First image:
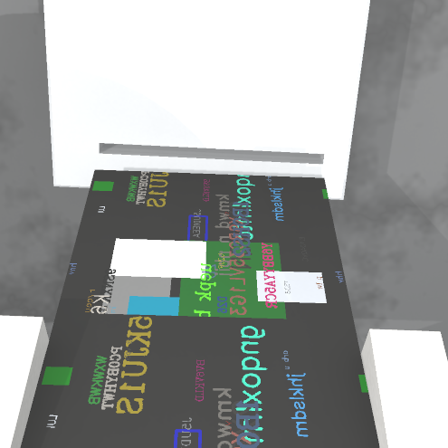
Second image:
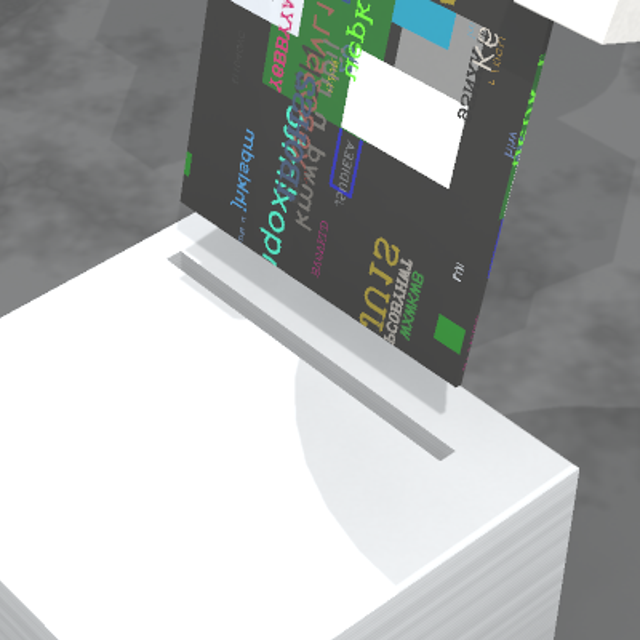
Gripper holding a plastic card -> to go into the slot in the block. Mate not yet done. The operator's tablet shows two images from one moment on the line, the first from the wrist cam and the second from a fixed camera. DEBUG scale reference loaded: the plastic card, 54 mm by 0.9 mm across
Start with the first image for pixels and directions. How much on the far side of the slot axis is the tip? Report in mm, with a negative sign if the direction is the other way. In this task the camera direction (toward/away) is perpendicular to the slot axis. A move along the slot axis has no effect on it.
1.5
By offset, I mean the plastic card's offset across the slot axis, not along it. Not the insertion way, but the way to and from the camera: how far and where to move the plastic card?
1.5 mm closer to the camera
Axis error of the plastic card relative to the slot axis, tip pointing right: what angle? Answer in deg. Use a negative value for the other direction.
-1
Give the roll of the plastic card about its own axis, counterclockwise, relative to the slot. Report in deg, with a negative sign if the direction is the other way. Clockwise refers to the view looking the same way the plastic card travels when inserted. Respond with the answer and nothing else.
0
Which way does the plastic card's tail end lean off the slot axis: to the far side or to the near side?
far side
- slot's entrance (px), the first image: (212, 153)
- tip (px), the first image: (210, 174)
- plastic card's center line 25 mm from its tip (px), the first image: (208, 245)
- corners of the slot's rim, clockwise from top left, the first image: (99, 142), (324, 153), (323, 164), (99, 153)
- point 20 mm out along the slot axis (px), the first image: (210, 185)
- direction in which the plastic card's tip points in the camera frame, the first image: [-0.01, -0.60, 0.80]
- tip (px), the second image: (310, 288)
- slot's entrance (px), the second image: (300, 348)
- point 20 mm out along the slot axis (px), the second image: (300, 234)
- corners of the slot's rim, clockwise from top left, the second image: (166, 259), (180, 251), (455, 451), (440, 461)
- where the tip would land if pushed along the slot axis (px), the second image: (310, 344)
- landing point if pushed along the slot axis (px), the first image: (211, 159)
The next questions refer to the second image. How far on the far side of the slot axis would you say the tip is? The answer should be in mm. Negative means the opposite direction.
0.9
